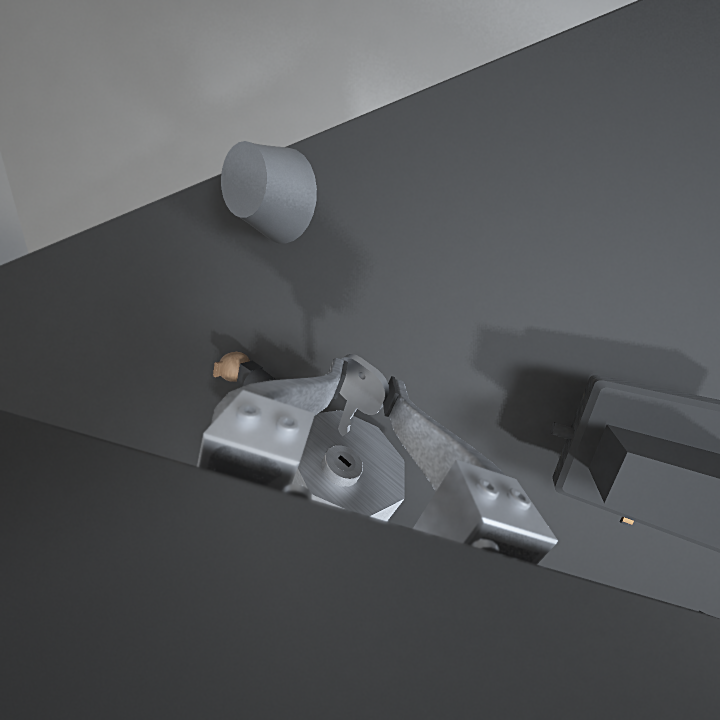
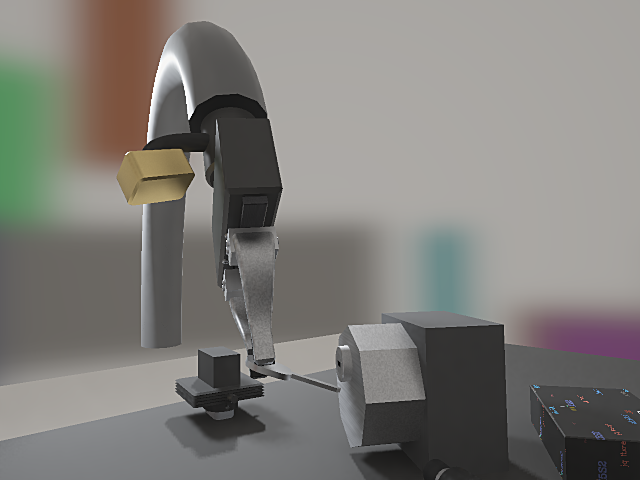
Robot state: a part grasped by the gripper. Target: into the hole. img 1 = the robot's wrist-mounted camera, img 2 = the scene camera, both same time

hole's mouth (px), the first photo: (344, 461)
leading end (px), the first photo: (342, 433)
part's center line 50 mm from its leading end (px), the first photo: (362, 379)
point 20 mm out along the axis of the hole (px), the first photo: (359, 435)
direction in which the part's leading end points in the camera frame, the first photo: [-0.22, 0.69, 0.69]
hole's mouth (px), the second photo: (339, 363)
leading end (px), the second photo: (340, 390)
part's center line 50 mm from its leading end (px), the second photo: (262, 365)
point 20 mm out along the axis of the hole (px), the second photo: (307, 365)
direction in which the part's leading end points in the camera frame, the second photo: [0.93, 0.34, 0.14]
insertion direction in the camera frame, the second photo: [0.98, -0.01, 0.18]
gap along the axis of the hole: 2.4 mm
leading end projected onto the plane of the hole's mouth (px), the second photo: (343, 389)
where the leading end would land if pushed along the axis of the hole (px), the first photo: (341, 436)
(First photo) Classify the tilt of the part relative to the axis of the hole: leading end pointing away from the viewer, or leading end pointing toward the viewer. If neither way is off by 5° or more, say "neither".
away
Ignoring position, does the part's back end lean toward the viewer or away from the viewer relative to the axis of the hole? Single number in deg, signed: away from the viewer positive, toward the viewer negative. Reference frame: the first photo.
-20
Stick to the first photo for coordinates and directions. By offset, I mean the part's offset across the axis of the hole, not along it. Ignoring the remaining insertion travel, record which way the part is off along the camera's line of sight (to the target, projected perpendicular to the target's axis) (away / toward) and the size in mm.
Away, 15.5 mm
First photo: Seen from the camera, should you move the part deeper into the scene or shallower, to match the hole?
Shallower
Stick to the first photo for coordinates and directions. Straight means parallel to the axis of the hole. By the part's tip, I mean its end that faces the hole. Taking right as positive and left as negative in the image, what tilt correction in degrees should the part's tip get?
-4°
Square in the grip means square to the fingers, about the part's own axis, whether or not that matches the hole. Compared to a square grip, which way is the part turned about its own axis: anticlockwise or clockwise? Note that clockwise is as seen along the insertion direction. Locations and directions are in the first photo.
clockwise
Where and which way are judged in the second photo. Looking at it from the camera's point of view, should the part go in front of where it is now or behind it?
behind
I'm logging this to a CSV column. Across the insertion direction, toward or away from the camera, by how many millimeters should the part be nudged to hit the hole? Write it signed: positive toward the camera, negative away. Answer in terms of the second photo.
-8.1
